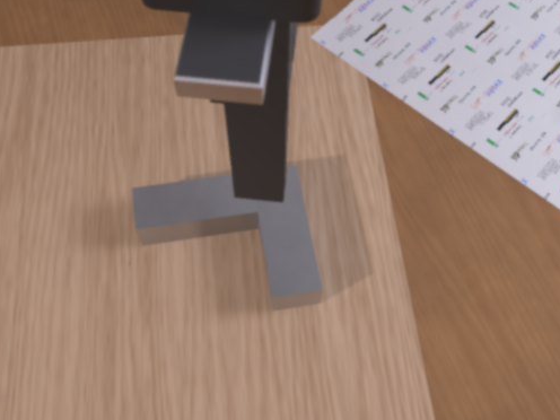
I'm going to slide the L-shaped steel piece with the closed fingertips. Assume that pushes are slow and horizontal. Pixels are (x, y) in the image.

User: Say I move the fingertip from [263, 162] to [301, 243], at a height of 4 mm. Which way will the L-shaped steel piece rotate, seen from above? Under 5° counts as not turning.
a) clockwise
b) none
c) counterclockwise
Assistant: a

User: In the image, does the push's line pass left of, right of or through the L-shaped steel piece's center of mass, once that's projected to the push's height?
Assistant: Right of it

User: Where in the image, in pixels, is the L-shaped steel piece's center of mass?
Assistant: [243, 223]

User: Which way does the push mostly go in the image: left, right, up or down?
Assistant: down
